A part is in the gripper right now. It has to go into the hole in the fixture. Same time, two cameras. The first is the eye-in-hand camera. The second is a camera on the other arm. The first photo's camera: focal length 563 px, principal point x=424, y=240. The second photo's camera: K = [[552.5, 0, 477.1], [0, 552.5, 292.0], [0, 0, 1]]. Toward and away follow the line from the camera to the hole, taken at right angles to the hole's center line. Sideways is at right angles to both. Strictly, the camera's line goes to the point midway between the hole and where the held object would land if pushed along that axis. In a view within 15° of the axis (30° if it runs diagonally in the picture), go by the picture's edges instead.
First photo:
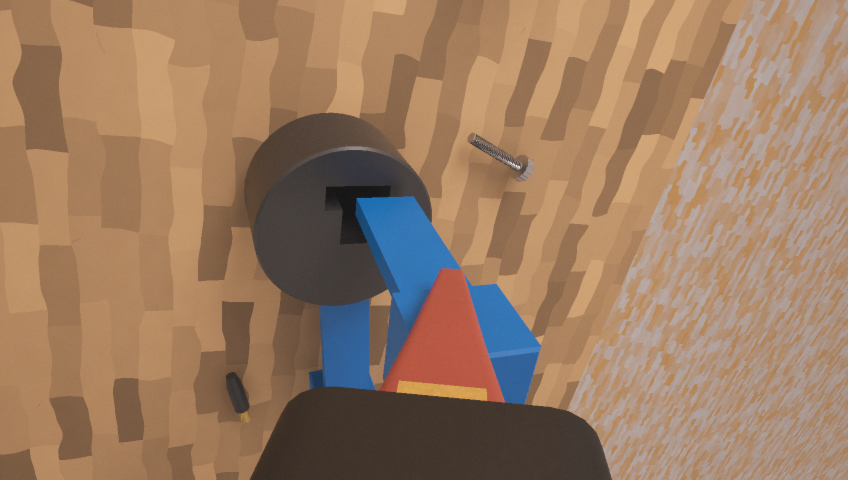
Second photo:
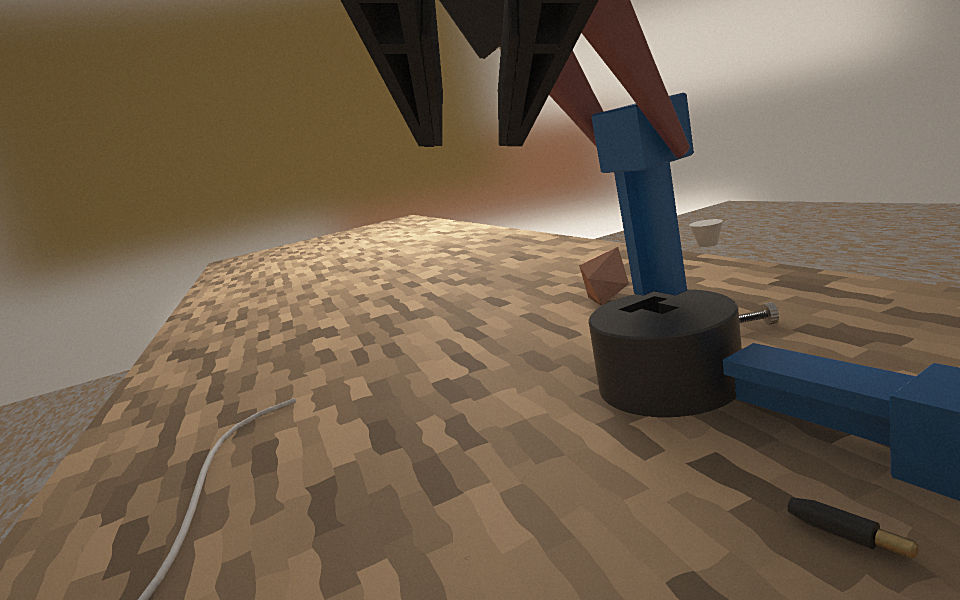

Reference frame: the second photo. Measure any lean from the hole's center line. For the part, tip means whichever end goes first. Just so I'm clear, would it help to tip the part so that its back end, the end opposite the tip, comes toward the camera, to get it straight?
No
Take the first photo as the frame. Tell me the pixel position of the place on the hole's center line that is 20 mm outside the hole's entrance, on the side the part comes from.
x=368, y=238
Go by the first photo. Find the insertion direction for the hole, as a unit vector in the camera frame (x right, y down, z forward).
[-0.34, -0.50, 0.80]
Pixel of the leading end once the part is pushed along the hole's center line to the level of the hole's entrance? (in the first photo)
x=378, y=215
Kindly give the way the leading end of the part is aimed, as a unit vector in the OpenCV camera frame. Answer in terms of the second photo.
[0.23, 0.94, 0.27]
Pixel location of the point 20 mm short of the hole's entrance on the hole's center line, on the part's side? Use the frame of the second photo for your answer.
x=648, y=273
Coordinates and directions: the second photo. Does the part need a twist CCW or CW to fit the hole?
It needs a 2° twist CW.
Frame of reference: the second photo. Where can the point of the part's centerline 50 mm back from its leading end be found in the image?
x=652, y=205
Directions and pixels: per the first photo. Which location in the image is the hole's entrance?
x=356, y=215
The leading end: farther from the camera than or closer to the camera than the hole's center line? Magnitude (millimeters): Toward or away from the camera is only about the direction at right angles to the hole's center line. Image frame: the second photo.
farther, 6.5 mm
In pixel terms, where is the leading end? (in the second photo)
x=665, y=290
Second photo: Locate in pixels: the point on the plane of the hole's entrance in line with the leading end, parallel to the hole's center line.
x=666, y=301
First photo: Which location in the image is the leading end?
x=382, y=222
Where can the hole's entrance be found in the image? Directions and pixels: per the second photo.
x=653, y=306
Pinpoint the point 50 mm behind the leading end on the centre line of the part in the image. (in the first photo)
x=416, y=289
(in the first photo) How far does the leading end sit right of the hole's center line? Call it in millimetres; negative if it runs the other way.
8.4
